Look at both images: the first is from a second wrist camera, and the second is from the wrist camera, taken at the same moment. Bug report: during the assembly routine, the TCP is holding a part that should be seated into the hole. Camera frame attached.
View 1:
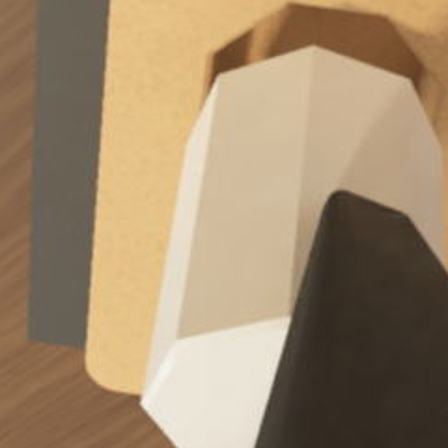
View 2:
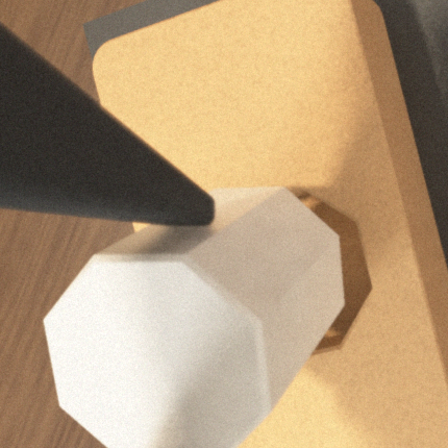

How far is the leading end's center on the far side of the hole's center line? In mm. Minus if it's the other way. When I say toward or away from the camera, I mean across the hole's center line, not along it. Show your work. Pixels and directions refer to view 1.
View 1: leading end at (313, 143), hole at (318, 115)
View 2: leading end at (260, 270), hole at (288, 274)
Let g be the gap along the axis, d the offset away from view 1's camera, and s the offset to the right in view 1
s ≈ -0.5 mm
In view 1 it looks 4.6 mm out along the axis: 0.5 g + 0.87 d = 4.6
In view 2 it looks -2.6 mm across the axis (down is positive): 1.0 d - 0.09 s = -2.6
Solving: g = 13.8 mm, d = -2.6 mm
=> -2.6
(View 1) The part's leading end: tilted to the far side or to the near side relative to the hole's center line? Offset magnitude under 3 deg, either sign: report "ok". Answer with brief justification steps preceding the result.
If it were straight, the part would be seen about 31° from end-on
It's seen about 43° from end-on
Its tail end leans 43 - 31 = 12° to the far side, so its leading end points to the near side
=> Near side
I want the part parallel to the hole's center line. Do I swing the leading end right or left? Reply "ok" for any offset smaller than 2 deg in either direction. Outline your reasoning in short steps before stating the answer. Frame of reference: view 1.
Leading end at (313, 143)
20 mm back along its center line: (306, 231)
If it were straight, that would be at (309, 210)
The difference has a component of 2.5 px left
At about 6.51 px/mm, that's 2.5 / 6.51 = 0.4 mm
Its tail end leans asin(0.4 / 20) = 1° that way, so its leading end points right
=> ok
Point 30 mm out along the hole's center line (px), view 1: (312, 211)
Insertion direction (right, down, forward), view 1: [0.10, -0.63, 0.77]
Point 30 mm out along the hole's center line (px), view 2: (236, 288)
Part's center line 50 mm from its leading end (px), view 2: (166, 355)
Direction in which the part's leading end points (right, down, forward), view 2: [0.19, -0.29, 0.94]
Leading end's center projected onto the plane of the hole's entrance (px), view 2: (282, 264)
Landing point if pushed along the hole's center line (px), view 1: (316, 101)
